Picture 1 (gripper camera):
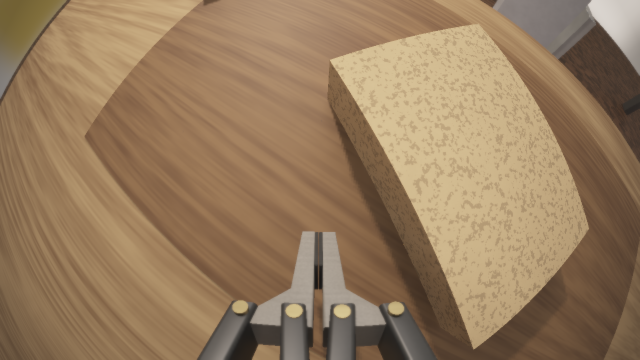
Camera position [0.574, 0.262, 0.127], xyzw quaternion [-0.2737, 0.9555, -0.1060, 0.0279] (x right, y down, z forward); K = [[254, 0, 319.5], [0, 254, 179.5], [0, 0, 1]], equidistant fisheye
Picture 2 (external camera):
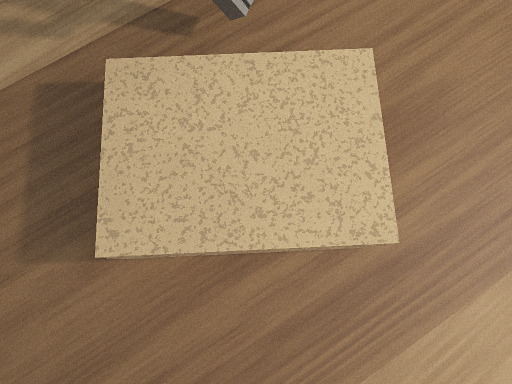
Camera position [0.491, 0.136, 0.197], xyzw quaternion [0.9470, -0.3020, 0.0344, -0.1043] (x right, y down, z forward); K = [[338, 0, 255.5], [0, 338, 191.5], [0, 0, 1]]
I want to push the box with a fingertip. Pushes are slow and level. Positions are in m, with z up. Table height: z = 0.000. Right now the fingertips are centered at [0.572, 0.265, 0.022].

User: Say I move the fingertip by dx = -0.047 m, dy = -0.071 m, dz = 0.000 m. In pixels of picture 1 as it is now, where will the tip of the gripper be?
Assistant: [475, 163]

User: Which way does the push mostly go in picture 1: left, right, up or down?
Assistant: right

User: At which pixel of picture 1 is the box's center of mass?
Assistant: [478, 163]

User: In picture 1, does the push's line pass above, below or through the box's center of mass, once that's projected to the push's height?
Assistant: Through it

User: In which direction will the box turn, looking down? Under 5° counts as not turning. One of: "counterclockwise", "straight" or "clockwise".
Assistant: straight
